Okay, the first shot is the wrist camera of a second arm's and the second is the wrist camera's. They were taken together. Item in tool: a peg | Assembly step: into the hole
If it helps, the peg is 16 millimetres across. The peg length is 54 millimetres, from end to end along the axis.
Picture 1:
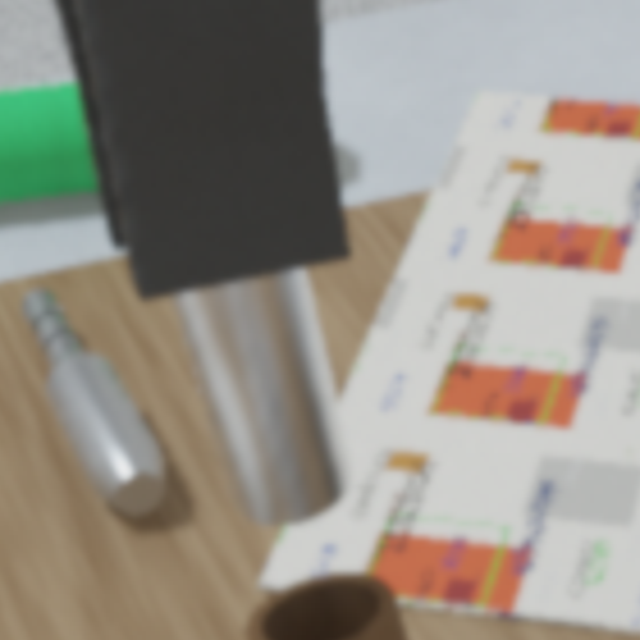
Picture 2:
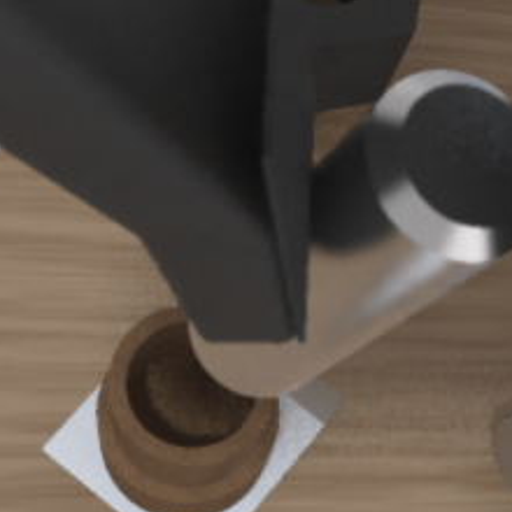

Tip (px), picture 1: [293, 492]
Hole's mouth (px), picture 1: [320, 615]
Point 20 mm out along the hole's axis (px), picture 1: [281, 488]
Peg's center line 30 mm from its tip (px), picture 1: [245, 311]
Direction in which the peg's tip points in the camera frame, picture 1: [0.17, 0.66, 0.73]
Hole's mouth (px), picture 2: [192, 383]
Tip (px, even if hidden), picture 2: [253, 331]
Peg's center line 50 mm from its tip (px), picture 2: [450, 171]
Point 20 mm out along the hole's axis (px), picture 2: [197, 340]
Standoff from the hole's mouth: 22 mm
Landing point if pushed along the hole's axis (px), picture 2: [241, 379]
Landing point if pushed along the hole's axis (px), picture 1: [336, 635]
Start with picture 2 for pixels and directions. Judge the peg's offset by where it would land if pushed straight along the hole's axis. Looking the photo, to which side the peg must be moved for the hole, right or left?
Left
